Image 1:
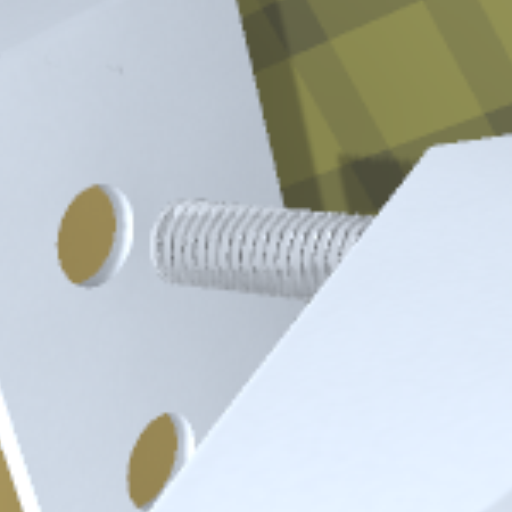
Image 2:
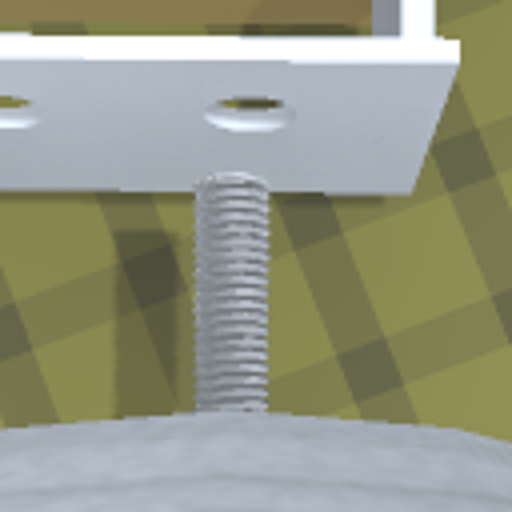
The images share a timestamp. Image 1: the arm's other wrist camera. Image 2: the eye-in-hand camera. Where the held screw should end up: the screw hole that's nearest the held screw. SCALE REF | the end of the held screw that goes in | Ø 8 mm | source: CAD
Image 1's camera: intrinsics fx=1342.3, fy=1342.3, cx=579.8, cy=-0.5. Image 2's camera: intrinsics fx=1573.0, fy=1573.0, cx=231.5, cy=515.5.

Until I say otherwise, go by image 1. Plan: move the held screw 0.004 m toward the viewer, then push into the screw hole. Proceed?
Yes. It's already straight, so go ahead.
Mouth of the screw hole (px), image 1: [96, 235]
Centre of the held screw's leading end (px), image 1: [177, 240]
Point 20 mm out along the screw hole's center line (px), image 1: [273, 258]
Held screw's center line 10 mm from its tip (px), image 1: [264, 250]
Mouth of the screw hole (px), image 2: [250, 114]
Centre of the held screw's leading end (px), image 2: [231, 183]
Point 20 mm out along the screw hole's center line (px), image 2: [248, 308]
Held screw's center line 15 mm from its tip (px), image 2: [231, 326]
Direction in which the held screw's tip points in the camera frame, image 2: [0.00, -0.99, 0.10]
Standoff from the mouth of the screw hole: 0.006 m
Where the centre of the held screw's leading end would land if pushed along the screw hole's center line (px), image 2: [232, 126]
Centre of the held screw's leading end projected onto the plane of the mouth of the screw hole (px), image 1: [126, 234]
